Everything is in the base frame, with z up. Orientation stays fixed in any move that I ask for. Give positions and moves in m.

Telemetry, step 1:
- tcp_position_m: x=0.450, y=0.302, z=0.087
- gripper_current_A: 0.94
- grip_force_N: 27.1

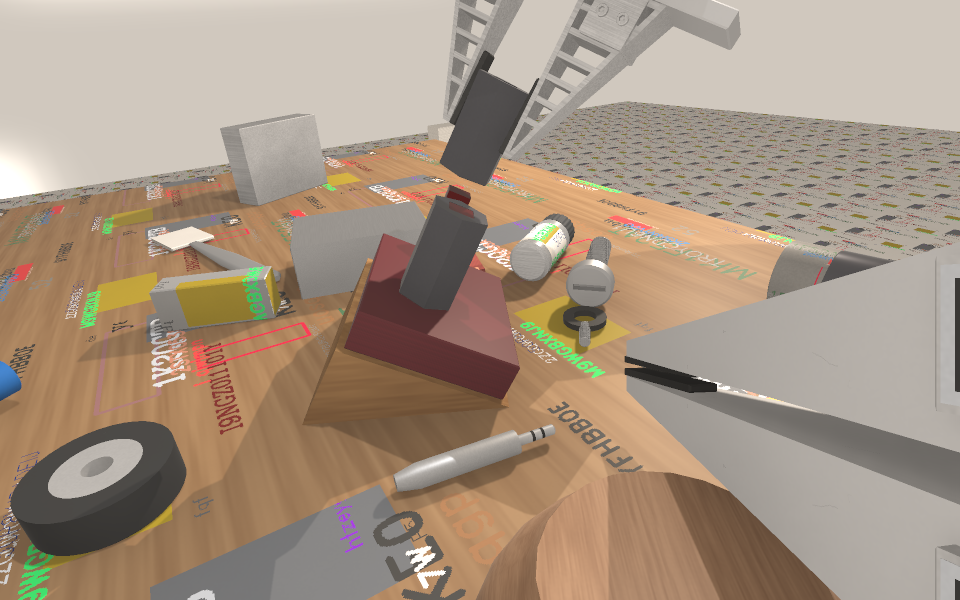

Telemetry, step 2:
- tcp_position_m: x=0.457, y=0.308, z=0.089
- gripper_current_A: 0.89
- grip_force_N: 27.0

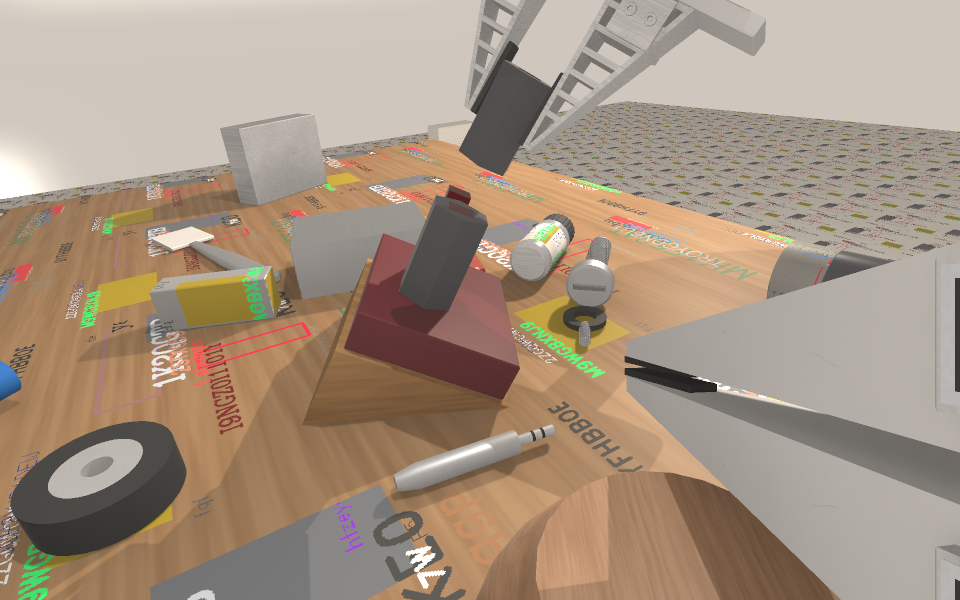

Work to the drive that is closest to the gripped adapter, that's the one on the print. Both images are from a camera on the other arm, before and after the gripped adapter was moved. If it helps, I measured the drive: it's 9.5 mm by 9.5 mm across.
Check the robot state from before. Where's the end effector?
x=0.457, y=0.308, z=0.089
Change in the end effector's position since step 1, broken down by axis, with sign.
x=0.007, y=0.006, z=0.002
